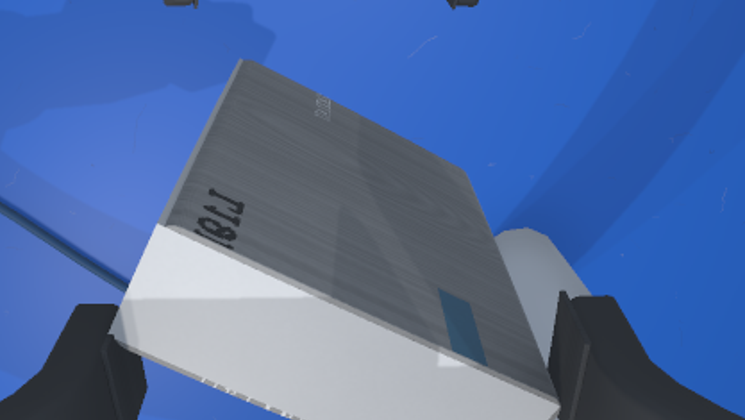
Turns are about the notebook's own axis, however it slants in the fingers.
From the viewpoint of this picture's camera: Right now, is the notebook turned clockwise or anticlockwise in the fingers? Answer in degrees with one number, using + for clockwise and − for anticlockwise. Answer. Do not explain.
30
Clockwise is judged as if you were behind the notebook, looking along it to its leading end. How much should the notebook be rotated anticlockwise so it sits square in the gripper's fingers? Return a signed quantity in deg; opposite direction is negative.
30
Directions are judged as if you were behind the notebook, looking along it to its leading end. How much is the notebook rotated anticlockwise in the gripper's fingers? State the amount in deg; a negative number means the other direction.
-30
